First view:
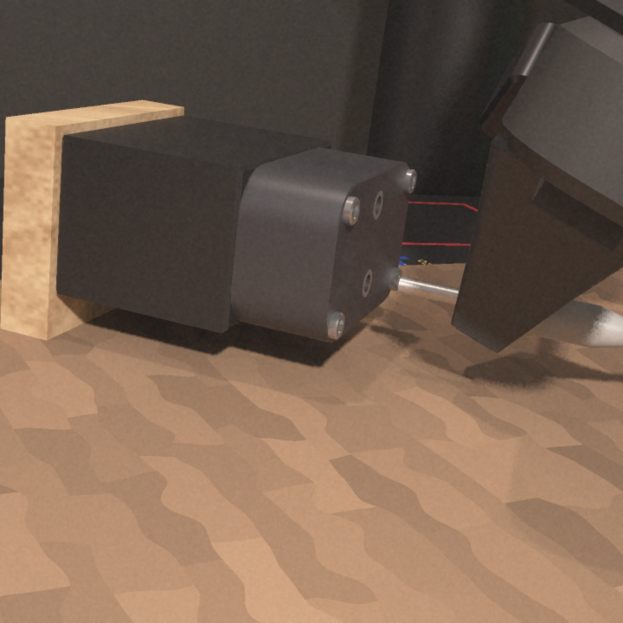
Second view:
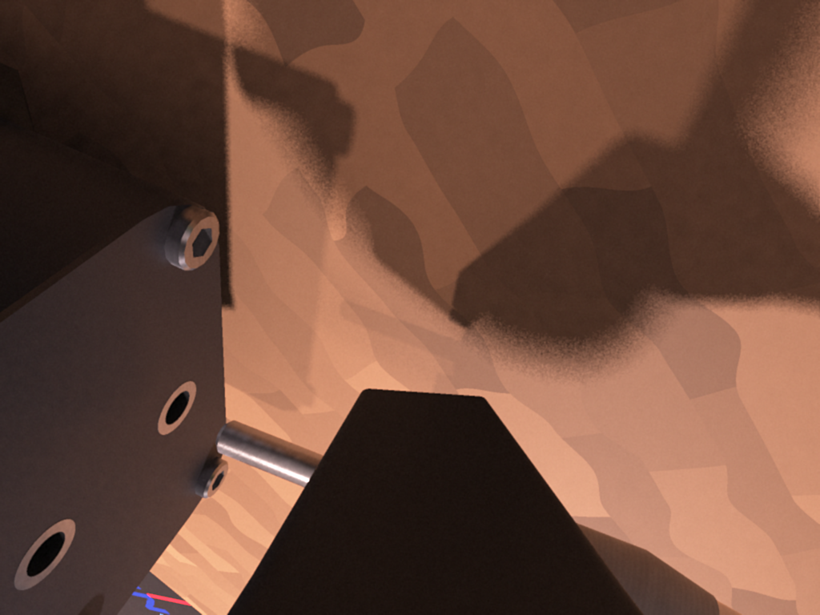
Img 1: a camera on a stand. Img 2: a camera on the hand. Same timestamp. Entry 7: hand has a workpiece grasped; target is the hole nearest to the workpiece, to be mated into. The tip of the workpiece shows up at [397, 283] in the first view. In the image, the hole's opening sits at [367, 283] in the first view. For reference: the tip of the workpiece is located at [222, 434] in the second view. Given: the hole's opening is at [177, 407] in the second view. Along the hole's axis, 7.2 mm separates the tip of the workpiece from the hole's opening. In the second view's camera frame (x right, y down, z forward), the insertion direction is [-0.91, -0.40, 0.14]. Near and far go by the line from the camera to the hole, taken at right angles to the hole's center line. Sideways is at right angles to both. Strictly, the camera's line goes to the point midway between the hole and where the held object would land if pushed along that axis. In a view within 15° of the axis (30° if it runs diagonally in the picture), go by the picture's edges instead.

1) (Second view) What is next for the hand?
Tilt the workpiece's rear end 4° toward the bottom of the picture and 4° to the far side, pivoting on its tip. Move the workpiece 1.6 mm to the far side. Then push it straight in.
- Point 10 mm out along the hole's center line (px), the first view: [406, 291]
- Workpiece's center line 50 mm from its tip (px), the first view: [604, 328]
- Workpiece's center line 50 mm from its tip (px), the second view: [654, 608]
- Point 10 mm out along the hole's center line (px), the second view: [249, 443]
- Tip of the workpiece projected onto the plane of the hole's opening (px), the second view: [170, 408]
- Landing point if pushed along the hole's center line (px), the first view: [369, 277]

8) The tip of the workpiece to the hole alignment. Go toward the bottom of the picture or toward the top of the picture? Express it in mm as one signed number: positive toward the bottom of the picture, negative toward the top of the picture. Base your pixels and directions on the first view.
1.4

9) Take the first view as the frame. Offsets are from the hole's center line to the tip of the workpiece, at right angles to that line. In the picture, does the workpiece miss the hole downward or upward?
It misses upward in the picture.

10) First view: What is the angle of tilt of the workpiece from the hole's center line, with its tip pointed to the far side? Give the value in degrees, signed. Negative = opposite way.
-6
